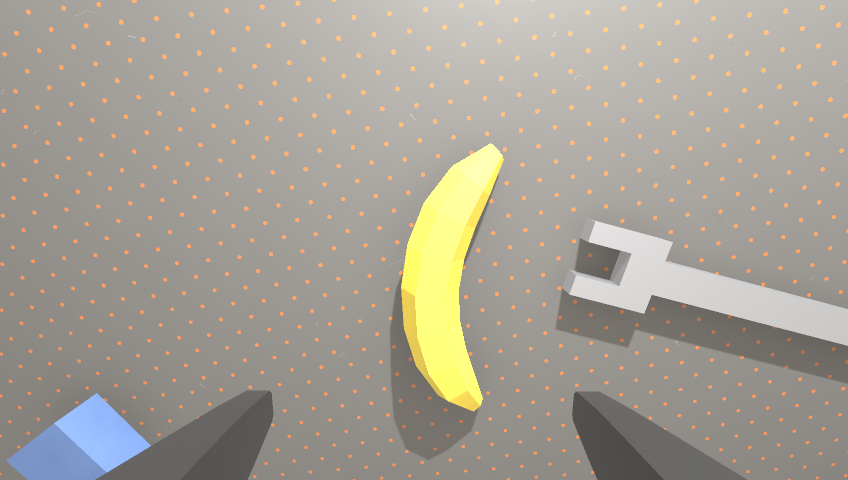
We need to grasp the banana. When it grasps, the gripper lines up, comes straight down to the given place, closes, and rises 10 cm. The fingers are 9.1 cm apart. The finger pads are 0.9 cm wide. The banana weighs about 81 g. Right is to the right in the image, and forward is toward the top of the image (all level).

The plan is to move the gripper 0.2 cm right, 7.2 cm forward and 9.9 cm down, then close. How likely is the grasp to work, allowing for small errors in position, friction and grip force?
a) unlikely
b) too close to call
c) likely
a

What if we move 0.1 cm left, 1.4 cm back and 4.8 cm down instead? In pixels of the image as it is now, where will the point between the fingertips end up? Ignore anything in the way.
(420, 365)

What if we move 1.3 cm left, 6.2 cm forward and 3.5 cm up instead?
(352, 217)

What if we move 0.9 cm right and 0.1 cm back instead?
(453, 406)

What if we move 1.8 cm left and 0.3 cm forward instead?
(364, 396)
